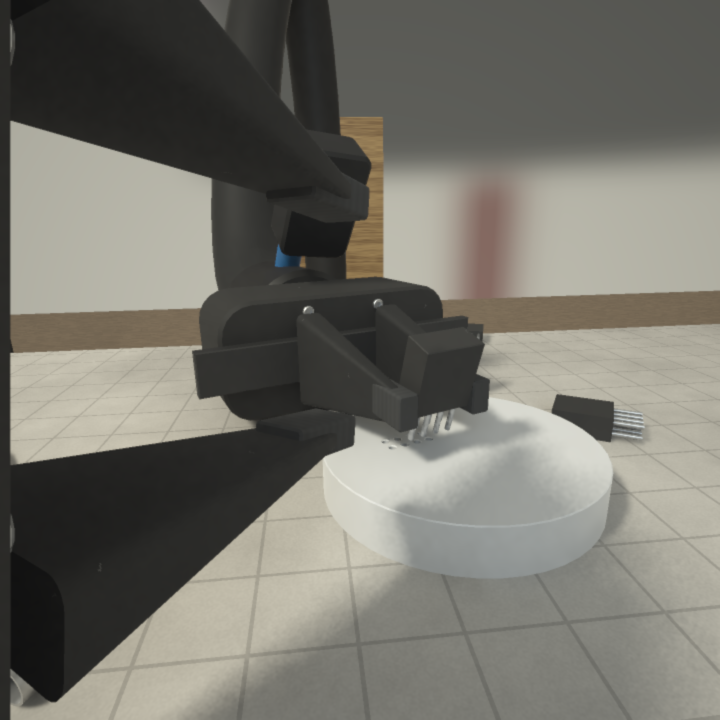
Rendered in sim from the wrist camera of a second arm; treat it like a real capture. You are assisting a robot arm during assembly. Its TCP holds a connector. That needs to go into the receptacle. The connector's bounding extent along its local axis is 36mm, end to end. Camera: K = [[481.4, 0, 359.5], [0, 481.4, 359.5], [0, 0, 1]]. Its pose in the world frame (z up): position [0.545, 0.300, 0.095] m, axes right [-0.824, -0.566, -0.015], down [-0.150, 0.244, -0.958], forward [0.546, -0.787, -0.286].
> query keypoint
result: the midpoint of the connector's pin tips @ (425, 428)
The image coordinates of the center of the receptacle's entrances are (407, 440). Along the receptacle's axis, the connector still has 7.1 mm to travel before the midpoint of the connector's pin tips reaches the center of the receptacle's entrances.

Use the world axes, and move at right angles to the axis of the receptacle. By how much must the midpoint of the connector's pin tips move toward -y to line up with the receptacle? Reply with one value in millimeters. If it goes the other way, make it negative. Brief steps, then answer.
Move to the right ≈ -6.3 mm, along [-0.89, -0.46, 0.00]
Move away from the viewer ≈ 5.0 mm, along [0.46, -0.89, 0.00]
y: -6.3 × -0.46 + 5.0 × -0.89 = -1.6 mm
So: 1.6

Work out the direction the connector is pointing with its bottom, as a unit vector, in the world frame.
[0.26, -0.16, -0.95]

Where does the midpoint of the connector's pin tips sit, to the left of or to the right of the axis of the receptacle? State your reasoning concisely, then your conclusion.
Bottom at (425, 428), receptacle at (407, 440)
Gap along the axis ≈ 7.1 mm
Pushed straight in, it lands at (424, 447)
Its miss has a component of 17.6 px to the right
Scale that way ≈ 2.8 px/mm
Offset = 17.6 / 2.8 = 6.3 mm
So: right

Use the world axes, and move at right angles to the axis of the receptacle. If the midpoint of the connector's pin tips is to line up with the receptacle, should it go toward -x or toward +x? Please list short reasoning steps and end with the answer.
Move to the right ≈ -6.3 mm, along [-0.89, -0.46, 0.00]
Move away from the viewer ≈ 5.0 mm, along [0.46, -0.89, 0.00]
x: -6.3 × -0.89 + 5.0 × 0.46 = 7.9 mm
So: +x

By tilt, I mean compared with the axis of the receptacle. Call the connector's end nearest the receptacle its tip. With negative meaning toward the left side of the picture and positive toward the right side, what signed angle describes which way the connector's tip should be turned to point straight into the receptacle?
+9°

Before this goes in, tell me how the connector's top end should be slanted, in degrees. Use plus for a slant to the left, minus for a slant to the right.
+9°

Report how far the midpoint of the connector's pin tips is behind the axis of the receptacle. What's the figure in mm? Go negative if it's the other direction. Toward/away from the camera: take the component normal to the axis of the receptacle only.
-5.0

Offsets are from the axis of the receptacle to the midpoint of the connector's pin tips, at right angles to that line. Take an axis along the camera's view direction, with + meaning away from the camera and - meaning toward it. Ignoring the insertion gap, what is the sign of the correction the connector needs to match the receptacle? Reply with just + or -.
+

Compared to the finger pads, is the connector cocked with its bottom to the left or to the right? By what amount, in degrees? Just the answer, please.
right, 1°

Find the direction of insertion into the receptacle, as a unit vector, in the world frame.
[0.00, 0.00, -1.00]

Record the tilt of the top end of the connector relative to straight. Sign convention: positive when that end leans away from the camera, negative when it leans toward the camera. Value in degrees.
-15°

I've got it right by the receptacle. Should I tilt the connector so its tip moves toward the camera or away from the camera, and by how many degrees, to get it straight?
Tip toward the camera, 15°
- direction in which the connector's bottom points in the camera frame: [-0.11, 0.83, 0.54]
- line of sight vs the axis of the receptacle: 64°
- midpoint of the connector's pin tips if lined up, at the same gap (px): (407, 422)
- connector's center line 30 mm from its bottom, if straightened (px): (427, 345)
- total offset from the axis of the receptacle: 8.0 mm
